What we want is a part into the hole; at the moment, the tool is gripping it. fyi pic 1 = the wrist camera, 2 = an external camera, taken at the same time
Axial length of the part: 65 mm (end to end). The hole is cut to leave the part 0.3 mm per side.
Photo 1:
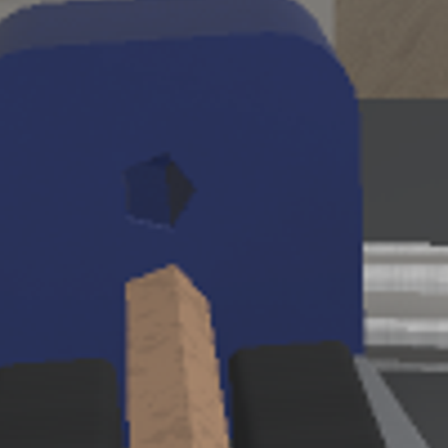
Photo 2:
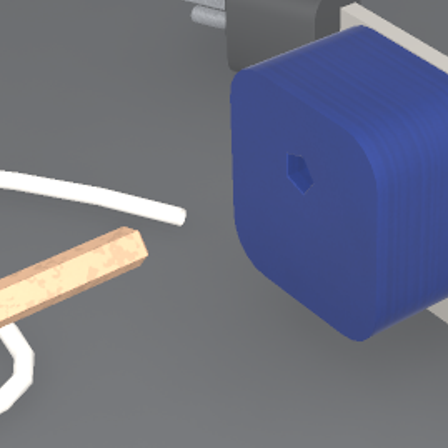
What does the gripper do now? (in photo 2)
It's lined up and straight, so slide it straight in.
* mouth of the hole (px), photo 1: (156,193)
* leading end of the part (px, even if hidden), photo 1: (163,303)
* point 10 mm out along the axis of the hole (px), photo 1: (158,216)
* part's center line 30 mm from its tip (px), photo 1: (172,418)
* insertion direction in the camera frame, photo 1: [-0.07, -0.48, 0.87]
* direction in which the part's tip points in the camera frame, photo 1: [-0.08, -0.48, 0.87]
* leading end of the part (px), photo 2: (137,244)
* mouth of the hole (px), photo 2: (298,173)
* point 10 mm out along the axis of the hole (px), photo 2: (260,189)
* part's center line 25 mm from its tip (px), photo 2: (27,292)
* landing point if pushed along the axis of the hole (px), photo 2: (298,173)
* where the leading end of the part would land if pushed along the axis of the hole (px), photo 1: (155,194)
